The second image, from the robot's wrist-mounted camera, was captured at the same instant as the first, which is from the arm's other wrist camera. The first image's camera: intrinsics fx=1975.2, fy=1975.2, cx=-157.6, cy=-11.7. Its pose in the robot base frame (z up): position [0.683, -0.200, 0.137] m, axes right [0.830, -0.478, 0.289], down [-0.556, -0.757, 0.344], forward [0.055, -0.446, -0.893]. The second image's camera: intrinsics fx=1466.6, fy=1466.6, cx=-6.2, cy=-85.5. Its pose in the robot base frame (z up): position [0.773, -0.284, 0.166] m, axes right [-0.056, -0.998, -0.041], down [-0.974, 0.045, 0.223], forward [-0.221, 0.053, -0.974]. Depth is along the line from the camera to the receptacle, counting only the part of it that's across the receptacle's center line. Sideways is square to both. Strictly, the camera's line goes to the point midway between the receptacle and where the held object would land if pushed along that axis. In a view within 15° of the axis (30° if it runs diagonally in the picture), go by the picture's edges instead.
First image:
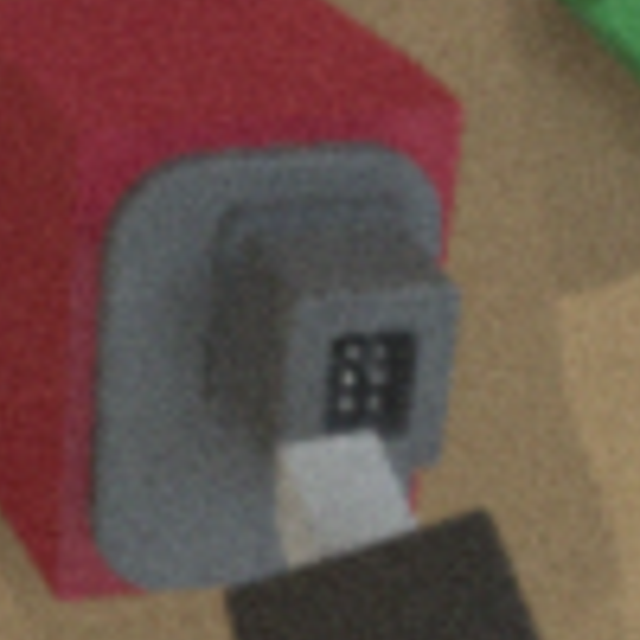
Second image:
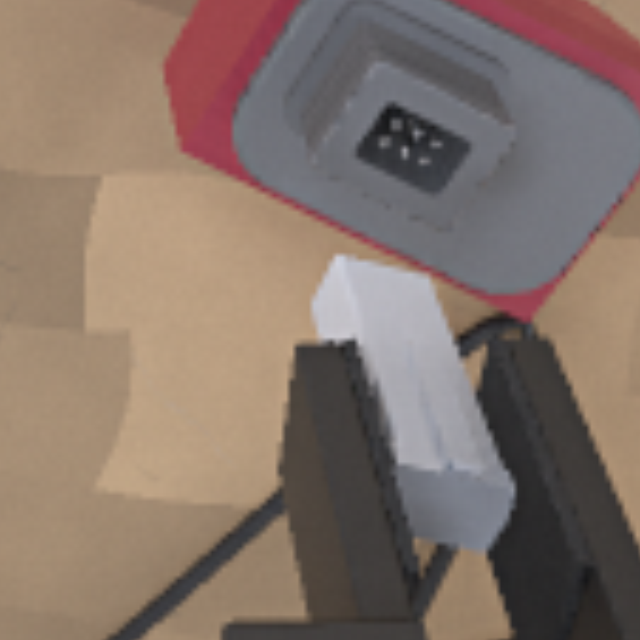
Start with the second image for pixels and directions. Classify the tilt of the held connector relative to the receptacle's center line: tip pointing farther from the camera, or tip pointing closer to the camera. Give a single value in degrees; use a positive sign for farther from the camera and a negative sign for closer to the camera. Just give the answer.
-9
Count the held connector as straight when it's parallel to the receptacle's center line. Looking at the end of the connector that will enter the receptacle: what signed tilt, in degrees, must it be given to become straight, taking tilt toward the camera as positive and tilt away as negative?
-9°
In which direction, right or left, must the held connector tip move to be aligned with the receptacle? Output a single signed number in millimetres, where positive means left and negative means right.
-8.3
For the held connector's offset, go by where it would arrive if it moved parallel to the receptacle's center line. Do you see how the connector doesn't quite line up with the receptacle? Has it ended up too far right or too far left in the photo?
It's ended up too far left.
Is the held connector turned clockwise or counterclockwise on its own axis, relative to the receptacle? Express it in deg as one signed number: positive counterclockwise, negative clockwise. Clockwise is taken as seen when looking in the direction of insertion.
9
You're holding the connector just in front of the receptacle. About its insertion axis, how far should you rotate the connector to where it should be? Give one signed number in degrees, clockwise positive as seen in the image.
+9°
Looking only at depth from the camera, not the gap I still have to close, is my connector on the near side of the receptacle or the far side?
It's on the far side.
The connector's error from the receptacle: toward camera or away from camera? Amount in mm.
Away from camera, 5.9 mm.
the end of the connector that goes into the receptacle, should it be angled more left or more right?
right
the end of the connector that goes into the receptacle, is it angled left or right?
left
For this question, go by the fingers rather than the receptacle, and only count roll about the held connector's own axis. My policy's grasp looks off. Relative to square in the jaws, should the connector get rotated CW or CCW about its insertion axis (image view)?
CCW
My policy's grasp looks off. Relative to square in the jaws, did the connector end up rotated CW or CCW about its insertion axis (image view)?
CW
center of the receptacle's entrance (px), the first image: [370, 387]
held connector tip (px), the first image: [326, 486]
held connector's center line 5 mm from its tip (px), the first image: [346, 535]
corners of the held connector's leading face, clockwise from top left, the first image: [275, 443], [375, 427], [375, 528], [279, 544]
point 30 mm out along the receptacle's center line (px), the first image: [541, 619]
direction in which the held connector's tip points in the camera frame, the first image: [-0.08, -0.50, 0.86]
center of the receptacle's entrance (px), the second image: [413, 150]
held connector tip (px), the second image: [369, 290]
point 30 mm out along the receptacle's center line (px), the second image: [467, 312]
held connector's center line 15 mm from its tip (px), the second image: [406, 401]
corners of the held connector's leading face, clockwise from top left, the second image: [336, 251], [431, 275], [401, 328], [307, 306]
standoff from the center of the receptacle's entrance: 15.2 mm
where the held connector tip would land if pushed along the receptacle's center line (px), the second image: [350, 212]
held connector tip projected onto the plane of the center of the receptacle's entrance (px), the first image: [257, 379]
